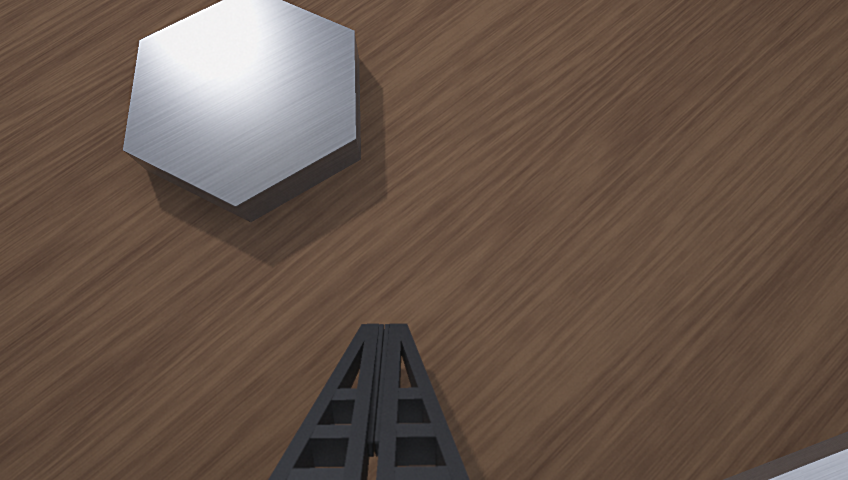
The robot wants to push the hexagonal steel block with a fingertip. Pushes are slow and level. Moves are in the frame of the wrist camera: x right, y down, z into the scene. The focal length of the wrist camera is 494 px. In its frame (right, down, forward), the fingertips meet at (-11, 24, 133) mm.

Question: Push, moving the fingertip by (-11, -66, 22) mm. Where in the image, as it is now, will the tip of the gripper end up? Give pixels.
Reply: (354, 105)

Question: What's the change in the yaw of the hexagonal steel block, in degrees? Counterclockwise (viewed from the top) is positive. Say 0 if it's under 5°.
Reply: 18

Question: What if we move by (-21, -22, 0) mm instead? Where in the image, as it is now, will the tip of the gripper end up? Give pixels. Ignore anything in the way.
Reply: (305, 247)

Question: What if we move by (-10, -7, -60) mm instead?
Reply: (281, 356)
